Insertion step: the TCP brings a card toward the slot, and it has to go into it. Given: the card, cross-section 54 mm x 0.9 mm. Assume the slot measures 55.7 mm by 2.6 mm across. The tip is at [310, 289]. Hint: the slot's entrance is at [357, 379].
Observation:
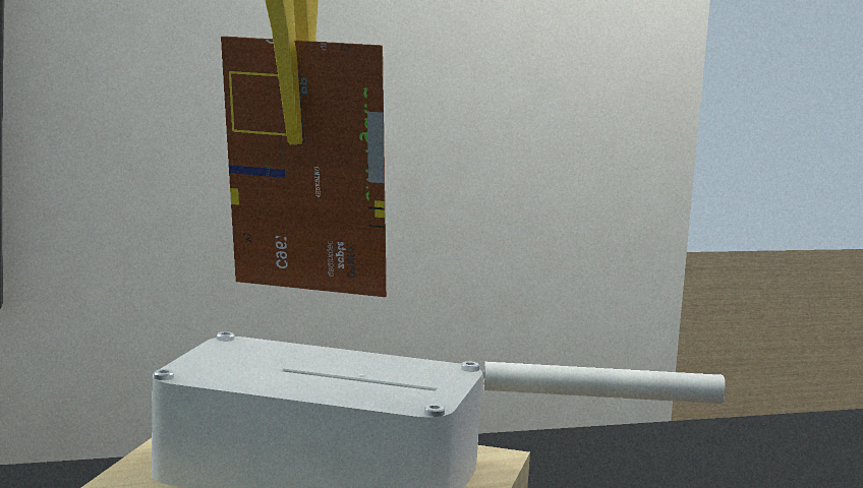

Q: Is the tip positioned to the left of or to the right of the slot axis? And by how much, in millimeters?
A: left, 17.6 mm

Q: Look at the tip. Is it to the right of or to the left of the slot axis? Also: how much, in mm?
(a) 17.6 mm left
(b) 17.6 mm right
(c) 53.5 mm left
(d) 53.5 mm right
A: a

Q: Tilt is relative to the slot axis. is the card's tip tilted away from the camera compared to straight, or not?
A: yes

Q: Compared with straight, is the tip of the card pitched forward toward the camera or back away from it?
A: The tip is pitched back away from the camera.

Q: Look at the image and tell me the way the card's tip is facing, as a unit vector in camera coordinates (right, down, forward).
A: [0.00, 0.93, 0.37]

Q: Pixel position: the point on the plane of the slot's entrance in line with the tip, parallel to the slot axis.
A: [306, 379]

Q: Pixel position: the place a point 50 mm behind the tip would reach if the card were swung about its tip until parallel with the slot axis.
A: [315, 143]

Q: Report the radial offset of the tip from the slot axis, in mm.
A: 17.7 mm
